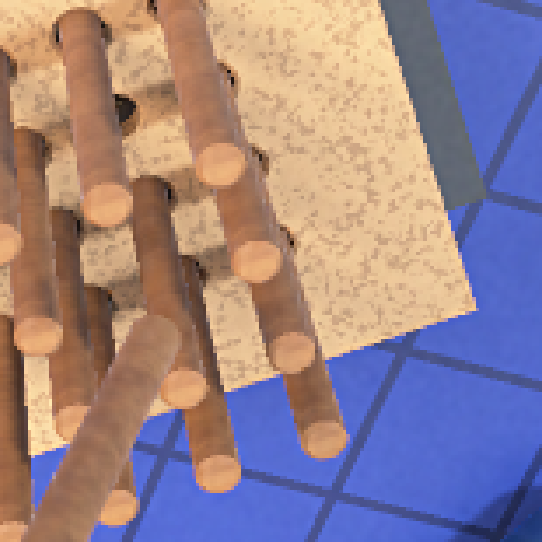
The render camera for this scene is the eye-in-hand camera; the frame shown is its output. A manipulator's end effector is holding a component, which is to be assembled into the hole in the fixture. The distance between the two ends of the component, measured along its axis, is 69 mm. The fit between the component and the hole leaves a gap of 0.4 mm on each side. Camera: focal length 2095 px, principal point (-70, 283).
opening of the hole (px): (115, 119)
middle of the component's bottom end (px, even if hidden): (156, 334)
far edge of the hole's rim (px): (119, 142)
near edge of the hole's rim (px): (111, 97)
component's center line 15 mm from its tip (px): (110, 426)
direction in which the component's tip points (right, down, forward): [0.32, -0.45, 0.83]
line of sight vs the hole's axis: 26 degrees
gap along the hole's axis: 45.0 mm
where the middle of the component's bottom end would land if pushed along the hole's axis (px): (114, 97)
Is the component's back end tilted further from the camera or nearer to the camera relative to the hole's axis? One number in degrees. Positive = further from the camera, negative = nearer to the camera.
-6
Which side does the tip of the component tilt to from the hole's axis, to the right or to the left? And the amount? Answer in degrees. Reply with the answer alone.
right, 18 degrees
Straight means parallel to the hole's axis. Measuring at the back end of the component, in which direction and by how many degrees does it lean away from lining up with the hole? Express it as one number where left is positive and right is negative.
+18°
